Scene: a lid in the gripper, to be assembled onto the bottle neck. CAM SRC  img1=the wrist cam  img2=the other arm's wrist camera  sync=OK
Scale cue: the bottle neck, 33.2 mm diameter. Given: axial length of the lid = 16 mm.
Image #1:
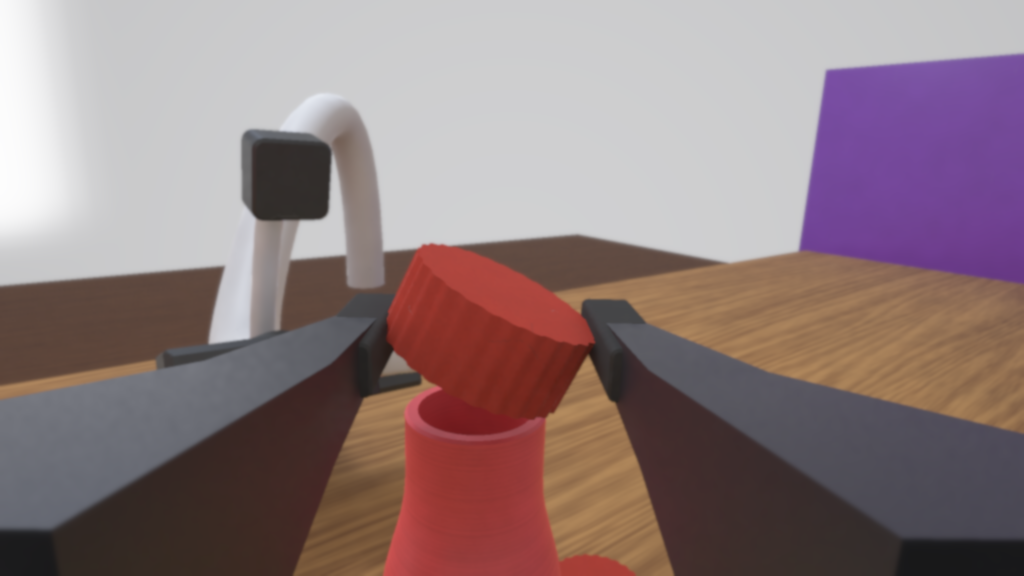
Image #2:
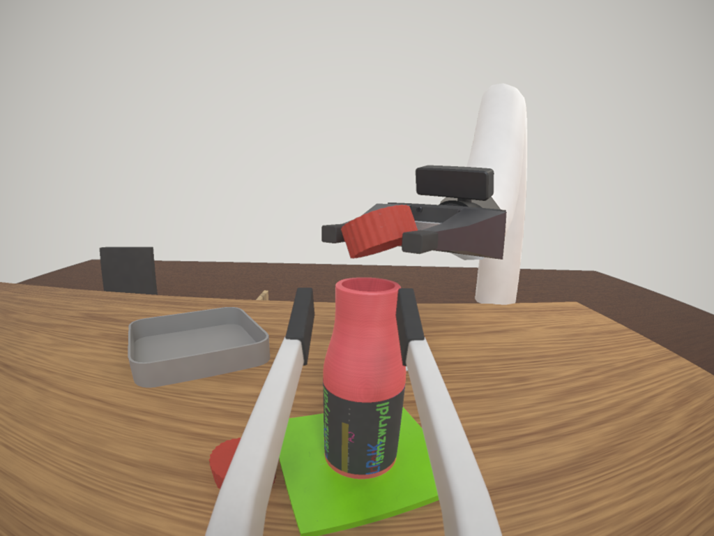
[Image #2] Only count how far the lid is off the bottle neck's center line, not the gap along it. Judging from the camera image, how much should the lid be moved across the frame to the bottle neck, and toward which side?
8 mm toward the left
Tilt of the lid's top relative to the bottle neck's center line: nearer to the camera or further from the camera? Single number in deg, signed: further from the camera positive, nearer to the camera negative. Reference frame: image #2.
+15
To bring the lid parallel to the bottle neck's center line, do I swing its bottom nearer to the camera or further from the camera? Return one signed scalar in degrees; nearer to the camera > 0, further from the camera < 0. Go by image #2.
-15
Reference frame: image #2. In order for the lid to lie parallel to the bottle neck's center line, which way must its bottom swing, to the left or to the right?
Left
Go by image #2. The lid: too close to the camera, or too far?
Too far
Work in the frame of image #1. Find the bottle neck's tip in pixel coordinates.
(475, 407)
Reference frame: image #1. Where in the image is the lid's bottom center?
(473, 359)
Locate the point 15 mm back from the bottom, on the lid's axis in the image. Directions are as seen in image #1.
(506, 296)
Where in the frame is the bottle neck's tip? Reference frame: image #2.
(368, 284)
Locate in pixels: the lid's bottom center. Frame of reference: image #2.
(385, 247)
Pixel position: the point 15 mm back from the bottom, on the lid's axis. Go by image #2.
(376, 220)
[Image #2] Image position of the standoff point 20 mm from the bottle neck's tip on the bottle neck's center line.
(369, 245)
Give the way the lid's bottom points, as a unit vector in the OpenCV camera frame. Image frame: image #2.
[0.30, 0.95, -0.08]
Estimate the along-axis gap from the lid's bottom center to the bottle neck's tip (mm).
18 mm
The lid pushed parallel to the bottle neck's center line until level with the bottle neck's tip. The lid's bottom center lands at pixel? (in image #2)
(383, 279)
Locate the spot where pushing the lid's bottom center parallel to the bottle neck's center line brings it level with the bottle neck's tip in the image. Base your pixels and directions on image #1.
(471, 438)
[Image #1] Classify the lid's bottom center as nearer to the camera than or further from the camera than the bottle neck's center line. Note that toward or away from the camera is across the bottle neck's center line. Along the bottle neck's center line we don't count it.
Nearer
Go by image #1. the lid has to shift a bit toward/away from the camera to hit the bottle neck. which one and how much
away, 15 mm
